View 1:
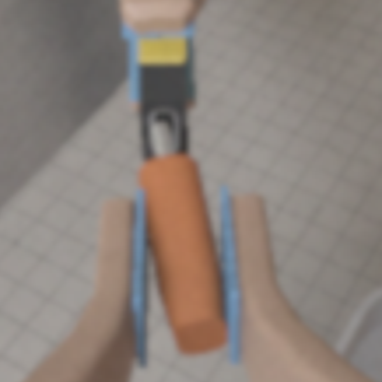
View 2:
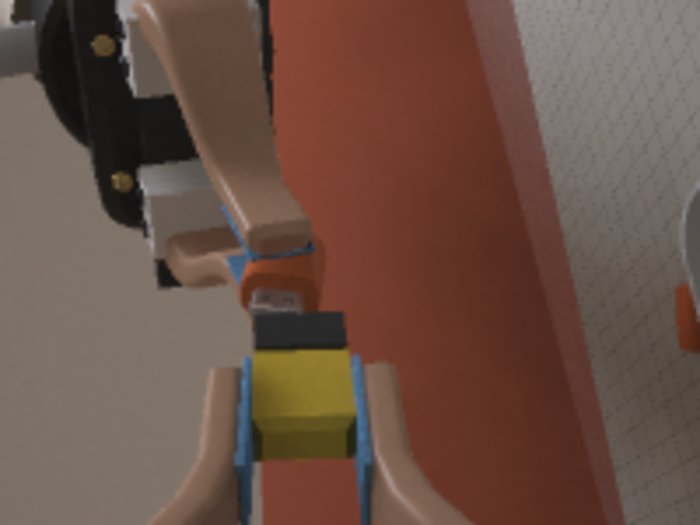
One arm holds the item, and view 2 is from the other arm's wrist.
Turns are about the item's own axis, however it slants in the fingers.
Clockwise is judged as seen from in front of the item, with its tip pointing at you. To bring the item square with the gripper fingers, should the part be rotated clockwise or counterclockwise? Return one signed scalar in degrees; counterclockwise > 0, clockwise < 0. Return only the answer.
6
